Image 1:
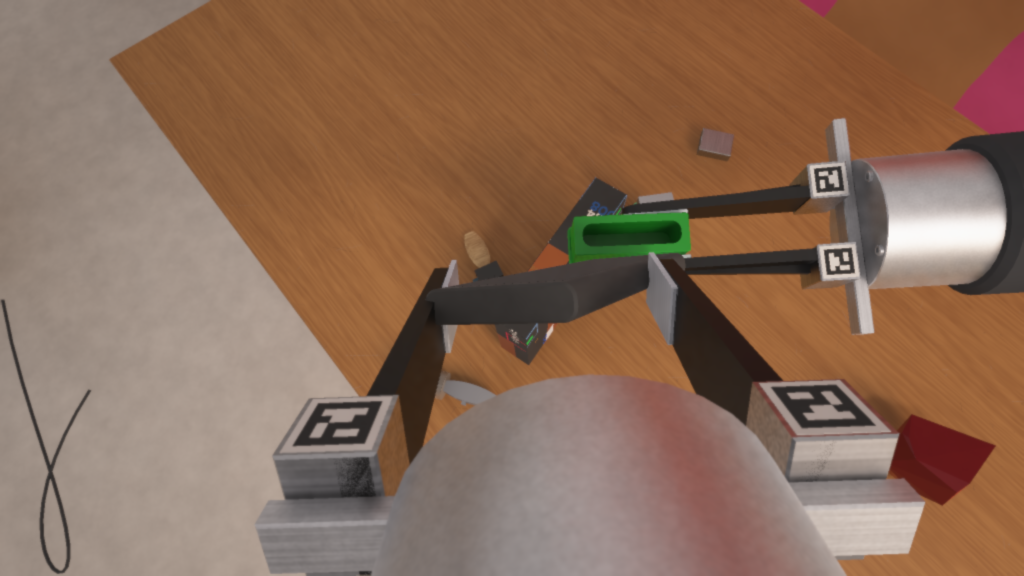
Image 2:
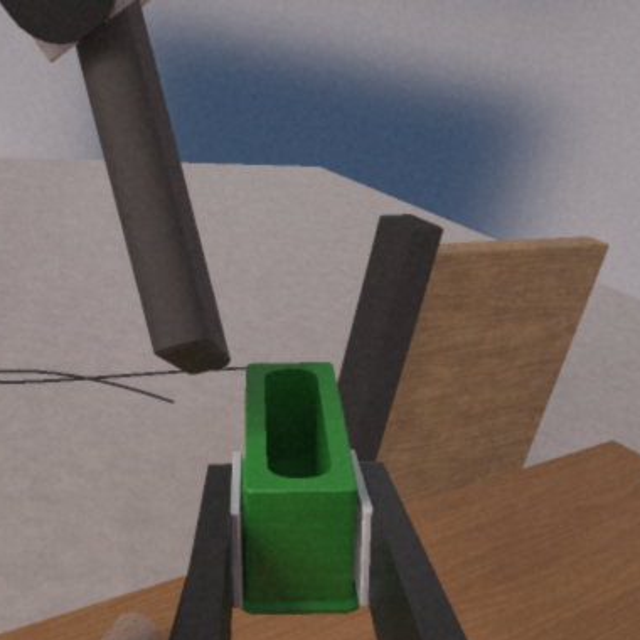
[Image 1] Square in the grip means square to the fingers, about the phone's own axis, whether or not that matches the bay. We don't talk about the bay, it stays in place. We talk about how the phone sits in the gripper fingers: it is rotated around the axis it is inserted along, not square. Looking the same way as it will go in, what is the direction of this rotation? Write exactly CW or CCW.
CCW
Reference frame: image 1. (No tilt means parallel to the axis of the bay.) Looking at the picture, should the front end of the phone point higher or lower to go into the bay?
lower
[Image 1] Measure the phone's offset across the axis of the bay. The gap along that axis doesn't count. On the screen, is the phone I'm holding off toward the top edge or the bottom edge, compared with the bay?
bottom
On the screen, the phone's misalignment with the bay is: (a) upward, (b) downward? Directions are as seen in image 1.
(b) downward
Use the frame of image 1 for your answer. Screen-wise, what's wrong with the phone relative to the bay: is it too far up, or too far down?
It's too far down on the screen.
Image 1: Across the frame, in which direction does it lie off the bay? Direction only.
left
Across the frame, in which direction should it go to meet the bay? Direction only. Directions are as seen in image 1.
right
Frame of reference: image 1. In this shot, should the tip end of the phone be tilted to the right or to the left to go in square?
It should be tilted to the left.
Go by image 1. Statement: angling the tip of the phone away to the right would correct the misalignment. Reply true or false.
false
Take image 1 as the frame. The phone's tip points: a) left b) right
b
